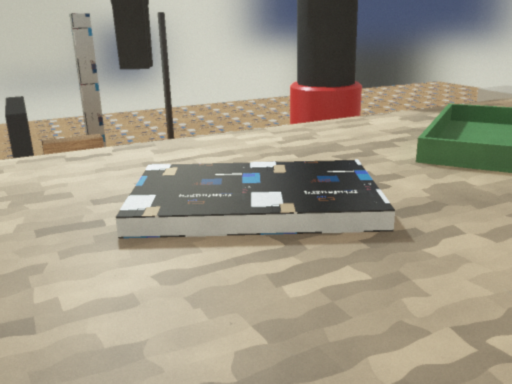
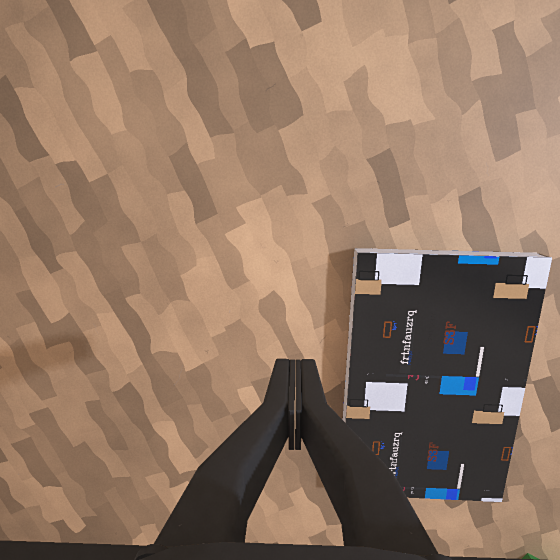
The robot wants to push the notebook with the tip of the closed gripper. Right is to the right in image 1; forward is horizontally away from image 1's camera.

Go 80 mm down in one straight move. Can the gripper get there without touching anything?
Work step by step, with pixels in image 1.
Path of the gripper's tip: [136, 67] to [154, 249]
Height above the table: 88 mm to 8 mm
Nothing is in the way.
Answer: Yes.
